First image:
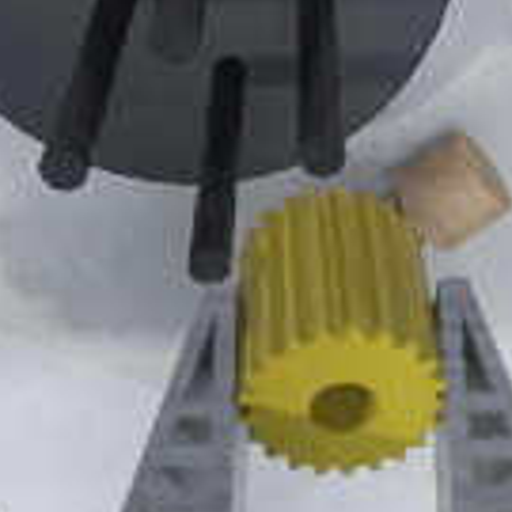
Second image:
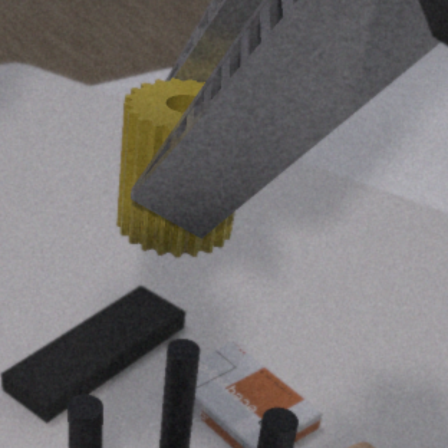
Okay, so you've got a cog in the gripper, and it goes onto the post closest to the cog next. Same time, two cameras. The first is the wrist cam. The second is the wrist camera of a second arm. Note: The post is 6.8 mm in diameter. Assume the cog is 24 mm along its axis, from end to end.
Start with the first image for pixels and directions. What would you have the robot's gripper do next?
Shift the cog 4 mm farther from the camera. Then push it straight on.
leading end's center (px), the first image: (330, 260)
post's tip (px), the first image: (322, 157)
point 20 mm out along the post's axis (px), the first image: (325, 239)
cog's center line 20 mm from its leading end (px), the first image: (341, 380)
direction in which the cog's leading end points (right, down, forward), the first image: [-0.07, -0.68, 0.73]
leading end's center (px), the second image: (174, 225)
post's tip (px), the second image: (183, 349)
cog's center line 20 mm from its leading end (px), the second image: (184, 125)
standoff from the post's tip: 30 mm
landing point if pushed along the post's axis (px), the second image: (164, 346)
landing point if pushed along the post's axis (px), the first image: (324, 132)
